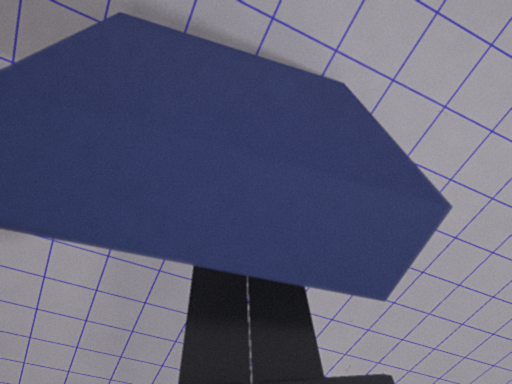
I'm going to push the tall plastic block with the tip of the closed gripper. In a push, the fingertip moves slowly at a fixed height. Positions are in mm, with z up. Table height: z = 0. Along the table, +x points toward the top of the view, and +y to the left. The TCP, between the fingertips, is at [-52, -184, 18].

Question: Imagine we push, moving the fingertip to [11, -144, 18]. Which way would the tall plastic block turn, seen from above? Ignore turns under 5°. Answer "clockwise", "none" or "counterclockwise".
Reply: clockwise

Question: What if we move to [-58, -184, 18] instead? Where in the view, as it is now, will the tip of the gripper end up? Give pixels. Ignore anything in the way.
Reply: [246, 269]

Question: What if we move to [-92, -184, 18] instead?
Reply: [247, 336]
